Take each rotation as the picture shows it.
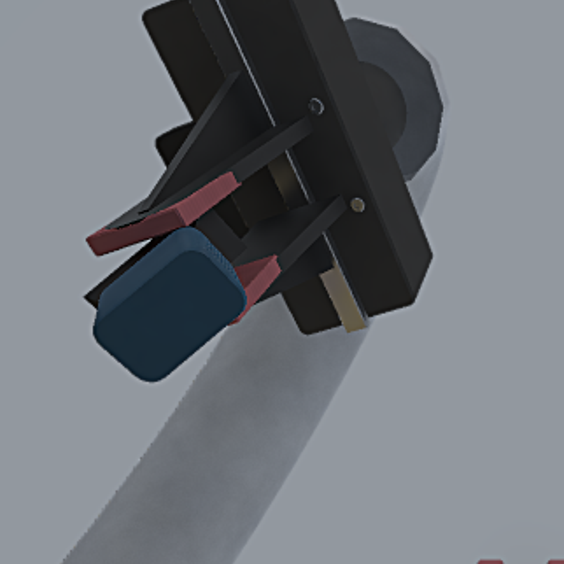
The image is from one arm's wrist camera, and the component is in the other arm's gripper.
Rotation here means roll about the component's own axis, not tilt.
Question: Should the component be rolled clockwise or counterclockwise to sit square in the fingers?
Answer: clockwise
